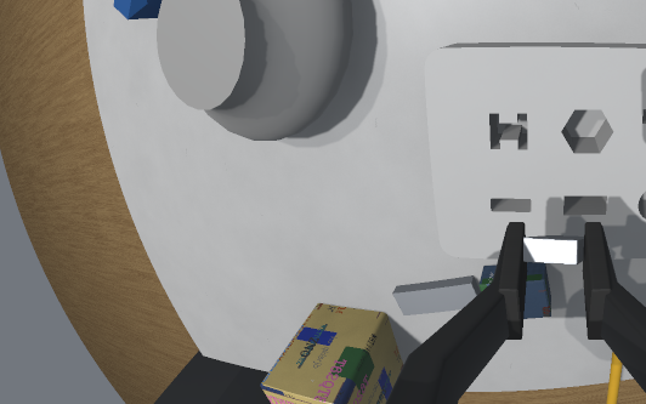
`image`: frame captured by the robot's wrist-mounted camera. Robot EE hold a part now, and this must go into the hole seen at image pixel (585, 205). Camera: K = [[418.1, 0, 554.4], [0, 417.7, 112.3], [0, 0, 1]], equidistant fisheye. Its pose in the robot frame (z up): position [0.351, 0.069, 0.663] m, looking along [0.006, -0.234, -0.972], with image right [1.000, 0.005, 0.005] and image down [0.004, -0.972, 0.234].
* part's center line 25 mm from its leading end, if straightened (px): (574,276)
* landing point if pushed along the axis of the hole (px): (571,232)
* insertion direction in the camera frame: [-0.01, -0.23, 0.97]

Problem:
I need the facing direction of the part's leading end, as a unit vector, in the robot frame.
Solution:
[0.18, -0.48, -0.86]

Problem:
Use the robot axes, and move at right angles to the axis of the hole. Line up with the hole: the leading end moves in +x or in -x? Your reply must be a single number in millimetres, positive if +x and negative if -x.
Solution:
6.4
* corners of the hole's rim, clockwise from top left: (563,196), (607,195), (606,214), (563,215)
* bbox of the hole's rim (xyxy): [563, 195, 607, 215]

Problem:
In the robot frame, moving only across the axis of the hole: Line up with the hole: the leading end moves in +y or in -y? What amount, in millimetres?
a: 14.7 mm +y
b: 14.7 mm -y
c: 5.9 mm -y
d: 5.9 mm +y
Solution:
a

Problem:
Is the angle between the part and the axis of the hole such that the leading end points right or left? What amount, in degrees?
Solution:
right, 6.9°

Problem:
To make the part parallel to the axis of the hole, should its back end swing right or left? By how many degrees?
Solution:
right, 6.9°
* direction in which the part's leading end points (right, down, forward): [0.18, 0.27, 0.95]

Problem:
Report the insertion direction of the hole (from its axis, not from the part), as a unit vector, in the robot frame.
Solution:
[0.00, 0.00, -1.00]

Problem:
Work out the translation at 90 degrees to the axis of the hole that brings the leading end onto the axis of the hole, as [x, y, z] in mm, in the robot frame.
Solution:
[6.4, 14.7, 0.0]

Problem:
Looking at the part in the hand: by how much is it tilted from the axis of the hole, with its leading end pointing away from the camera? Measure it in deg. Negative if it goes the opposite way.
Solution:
30.4

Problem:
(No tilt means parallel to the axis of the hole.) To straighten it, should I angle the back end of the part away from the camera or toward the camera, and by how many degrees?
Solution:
Away from the camera, 30.4 degrees

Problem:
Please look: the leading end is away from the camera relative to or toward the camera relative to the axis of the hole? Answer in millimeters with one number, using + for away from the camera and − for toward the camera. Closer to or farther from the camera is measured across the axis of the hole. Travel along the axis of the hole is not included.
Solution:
13.8

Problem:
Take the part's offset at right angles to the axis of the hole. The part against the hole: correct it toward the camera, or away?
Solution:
toward the camera
